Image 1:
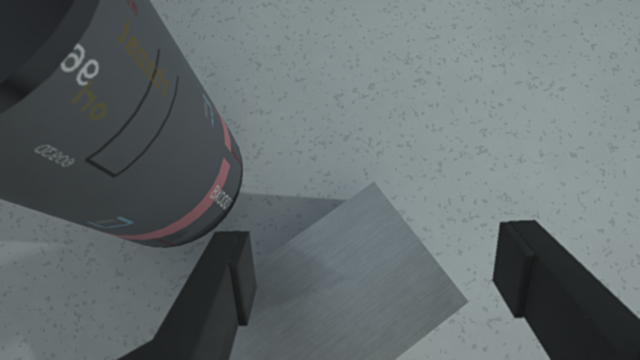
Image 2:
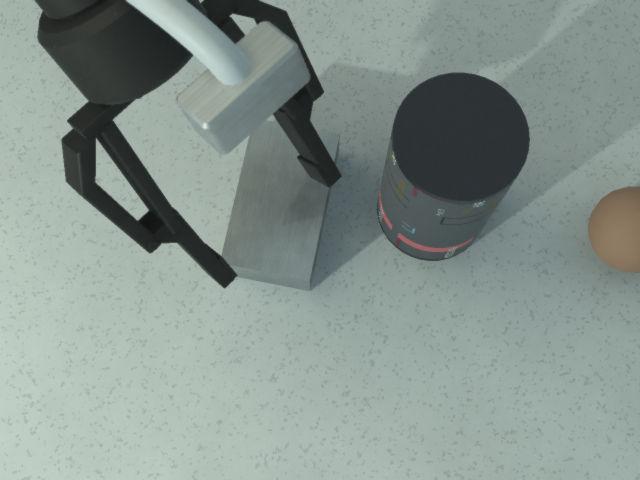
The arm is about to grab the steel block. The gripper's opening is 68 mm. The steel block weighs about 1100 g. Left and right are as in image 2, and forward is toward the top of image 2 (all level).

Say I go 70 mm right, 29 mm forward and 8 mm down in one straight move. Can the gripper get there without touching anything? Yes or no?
No
